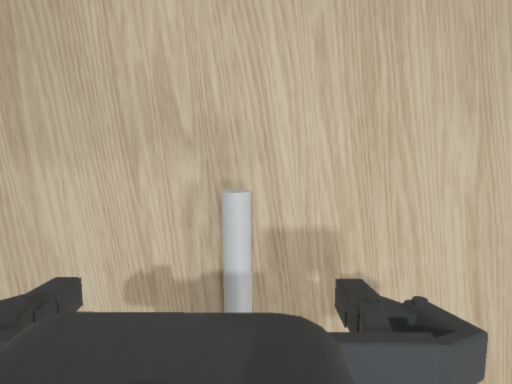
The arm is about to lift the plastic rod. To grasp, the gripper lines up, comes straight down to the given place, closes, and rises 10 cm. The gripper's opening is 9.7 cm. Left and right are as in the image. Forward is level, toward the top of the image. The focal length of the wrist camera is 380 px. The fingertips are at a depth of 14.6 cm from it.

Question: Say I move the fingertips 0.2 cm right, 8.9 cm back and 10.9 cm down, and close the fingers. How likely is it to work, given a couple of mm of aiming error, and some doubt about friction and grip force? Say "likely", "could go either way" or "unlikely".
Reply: could go either way
